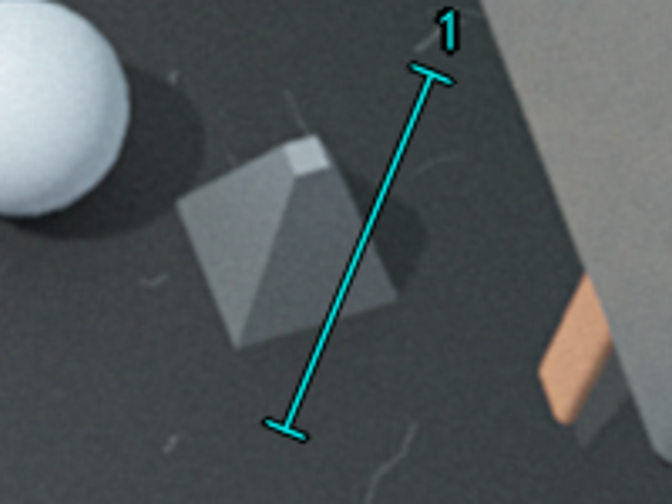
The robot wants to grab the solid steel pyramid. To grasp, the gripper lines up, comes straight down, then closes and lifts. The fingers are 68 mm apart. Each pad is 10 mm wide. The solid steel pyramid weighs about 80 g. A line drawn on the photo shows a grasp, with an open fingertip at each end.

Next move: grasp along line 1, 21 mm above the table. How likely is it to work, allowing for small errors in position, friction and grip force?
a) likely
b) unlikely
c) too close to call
b
